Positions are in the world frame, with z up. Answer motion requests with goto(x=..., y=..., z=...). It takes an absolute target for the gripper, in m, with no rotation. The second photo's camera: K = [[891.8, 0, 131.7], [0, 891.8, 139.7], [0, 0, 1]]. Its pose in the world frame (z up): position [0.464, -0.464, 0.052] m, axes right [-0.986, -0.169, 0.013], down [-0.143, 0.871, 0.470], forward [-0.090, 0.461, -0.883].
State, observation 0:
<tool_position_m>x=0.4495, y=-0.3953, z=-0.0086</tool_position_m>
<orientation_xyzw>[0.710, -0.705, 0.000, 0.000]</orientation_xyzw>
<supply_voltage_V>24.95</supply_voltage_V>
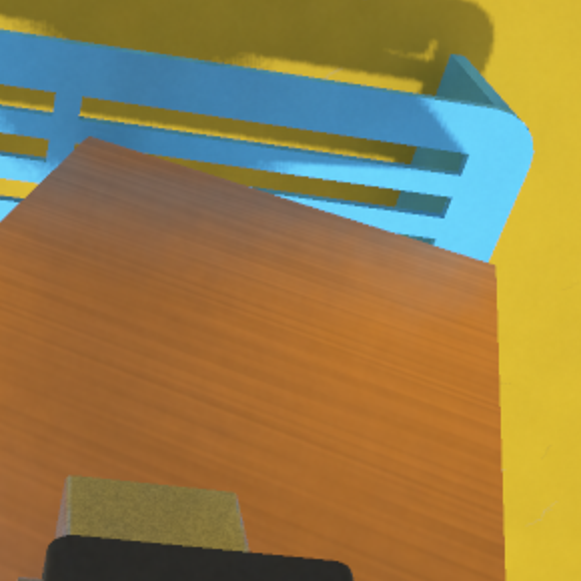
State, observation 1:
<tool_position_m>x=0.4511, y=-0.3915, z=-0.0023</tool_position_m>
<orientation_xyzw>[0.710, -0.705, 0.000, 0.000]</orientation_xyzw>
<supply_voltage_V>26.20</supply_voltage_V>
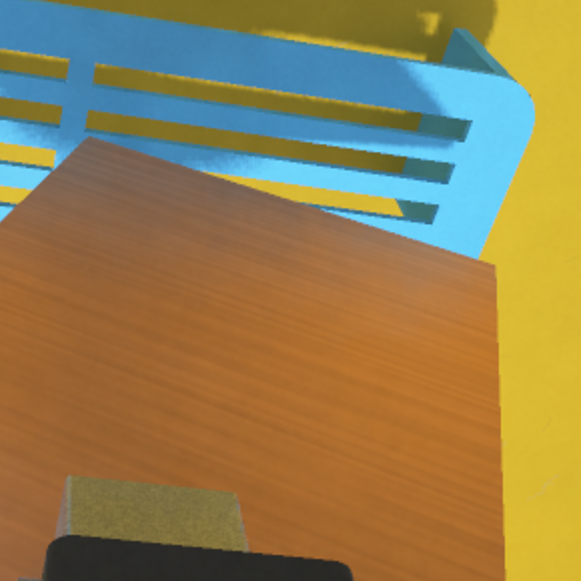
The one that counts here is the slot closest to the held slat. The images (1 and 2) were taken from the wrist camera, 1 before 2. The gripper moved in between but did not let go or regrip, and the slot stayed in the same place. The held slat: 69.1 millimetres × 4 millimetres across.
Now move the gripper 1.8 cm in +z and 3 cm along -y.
goto(x=0.4511, y=-0.4215, z=0.0157)
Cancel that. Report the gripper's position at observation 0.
x=0.4495, y=-0.3953, z=-0.0086
